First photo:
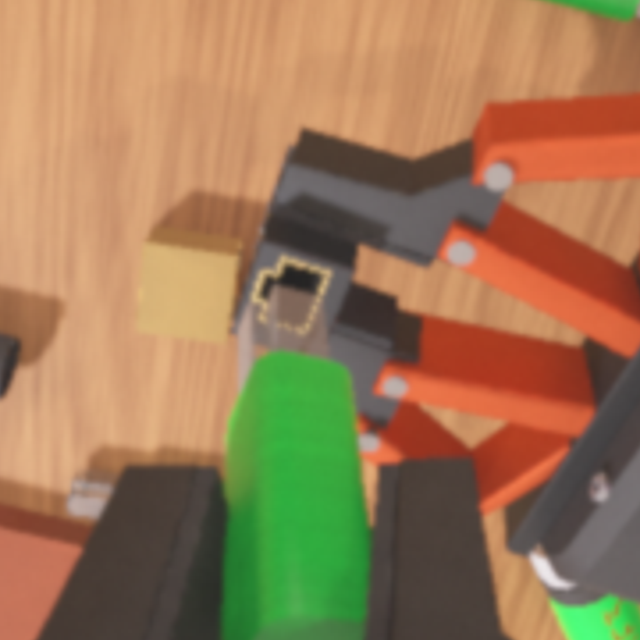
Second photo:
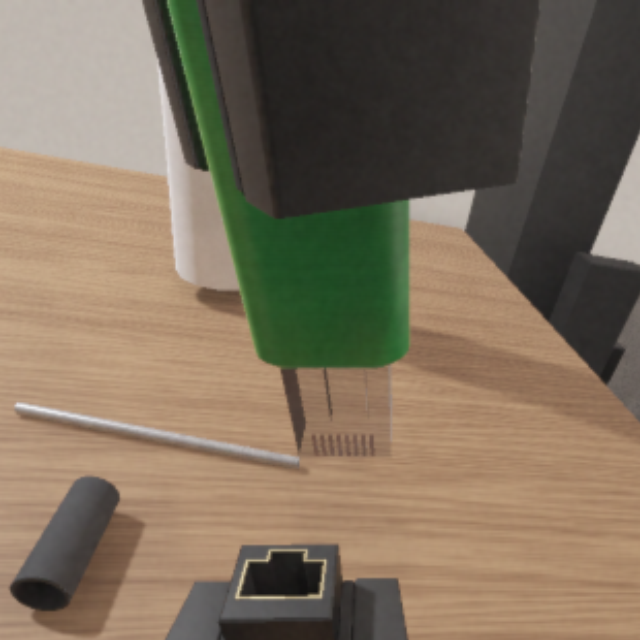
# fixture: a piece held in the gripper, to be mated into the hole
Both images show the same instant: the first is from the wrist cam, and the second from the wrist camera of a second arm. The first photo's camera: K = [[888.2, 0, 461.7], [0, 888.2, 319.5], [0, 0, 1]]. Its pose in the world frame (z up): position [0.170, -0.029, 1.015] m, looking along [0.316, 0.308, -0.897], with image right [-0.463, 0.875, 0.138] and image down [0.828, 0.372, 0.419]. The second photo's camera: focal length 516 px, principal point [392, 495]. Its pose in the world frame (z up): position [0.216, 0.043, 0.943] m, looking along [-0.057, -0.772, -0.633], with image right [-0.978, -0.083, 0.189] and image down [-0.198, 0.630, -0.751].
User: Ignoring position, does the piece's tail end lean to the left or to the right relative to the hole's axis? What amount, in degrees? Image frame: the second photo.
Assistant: 3° left
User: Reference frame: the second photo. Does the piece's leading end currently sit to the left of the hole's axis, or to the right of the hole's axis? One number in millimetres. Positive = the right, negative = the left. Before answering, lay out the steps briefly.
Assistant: Tip at [347, 440], hole at [282, 578]
Gap along the axis ≈ 23.9 mm
Pushed straight in, it lands at [357, 567]
Its miss has a component of 75.3 px to the right
Scale that way ≈ 6.43 px/mm
Offset = 75.3 / 6.43 = 11.7 mm
=> 11.7
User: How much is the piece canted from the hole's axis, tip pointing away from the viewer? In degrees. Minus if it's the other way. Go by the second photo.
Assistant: 9
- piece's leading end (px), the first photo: [284, 323]
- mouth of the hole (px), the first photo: [294, 296]
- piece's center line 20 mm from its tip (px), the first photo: [290, 430]
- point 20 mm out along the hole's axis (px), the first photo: [279, 372]
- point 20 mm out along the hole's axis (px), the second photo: [260, 476]
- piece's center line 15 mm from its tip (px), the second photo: [335, 337]
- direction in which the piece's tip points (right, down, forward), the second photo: [0.02, 0.66, 0.75]
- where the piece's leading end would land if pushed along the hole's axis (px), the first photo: [302, 235]
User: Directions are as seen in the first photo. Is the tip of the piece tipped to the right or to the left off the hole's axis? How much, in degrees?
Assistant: 9° left
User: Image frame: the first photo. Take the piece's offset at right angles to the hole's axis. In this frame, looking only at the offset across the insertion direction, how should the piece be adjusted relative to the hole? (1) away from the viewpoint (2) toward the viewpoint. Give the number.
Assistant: 1
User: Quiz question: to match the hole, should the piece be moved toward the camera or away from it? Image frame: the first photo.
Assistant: Away from it
